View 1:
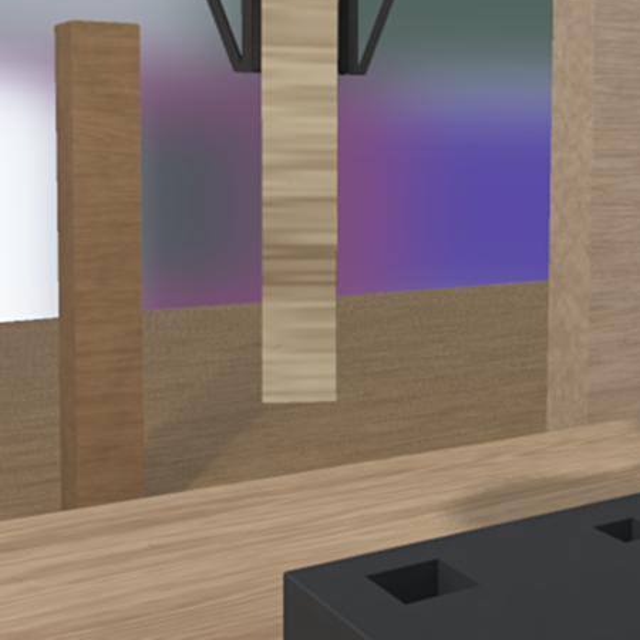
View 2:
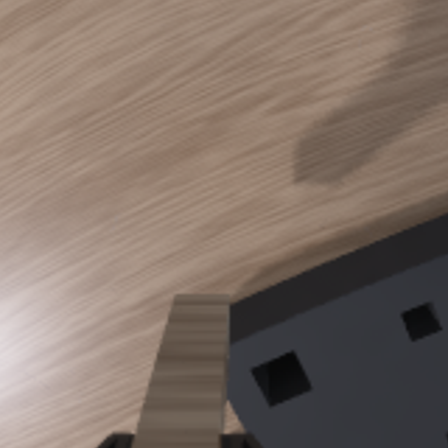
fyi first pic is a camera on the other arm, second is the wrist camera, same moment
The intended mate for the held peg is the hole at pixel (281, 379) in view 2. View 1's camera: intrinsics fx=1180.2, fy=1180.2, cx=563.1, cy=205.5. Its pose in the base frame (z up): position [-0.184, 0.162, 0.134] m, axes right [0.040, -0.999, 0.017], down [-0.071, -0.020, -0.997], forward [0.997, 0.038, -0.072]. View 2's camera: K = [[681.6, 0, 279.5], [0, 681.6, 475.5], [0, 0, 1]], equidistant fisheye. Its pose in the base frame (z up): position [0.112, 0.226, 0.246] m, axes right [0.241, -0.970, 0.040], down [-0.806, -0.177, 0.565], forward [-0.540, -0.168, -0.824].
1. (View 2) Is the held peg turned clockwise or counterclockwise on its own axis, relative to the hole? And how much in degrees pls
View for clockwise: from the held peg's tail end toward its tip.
Clockwise, 26 deg

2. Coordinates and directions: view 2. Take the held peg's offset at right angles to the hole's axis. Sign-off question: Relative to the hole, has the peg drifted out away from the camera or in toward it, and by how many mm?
In toward the camera, 31 mm

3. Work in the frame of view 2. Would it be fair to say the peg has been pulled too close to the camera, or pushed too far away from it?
pulled
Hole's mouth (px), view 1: (422, 580)
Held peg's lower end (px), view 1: (301, 393)
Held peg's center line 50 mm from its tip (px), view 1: (301, 143)
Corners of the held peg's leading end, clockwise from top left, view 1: (267, 386), (337, 384), (336, 400), (262, 402)
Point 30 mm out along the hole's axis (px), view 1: (424, 415)
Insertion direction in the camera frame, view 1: [-0.02, 1.00, 0.07]
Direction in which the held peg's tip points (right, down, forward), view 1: [-0.02, 1.00, 0.07]
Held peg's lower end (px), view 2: (202, 319)
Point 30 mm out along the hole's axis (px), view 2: (286, 427)
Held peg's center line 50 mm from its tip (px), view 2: (187, 412)
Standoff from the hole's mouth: 27 mm
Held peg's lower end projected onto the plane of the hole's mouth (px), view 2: (208, 286)
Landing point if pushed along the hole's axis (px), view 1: (300, 527)
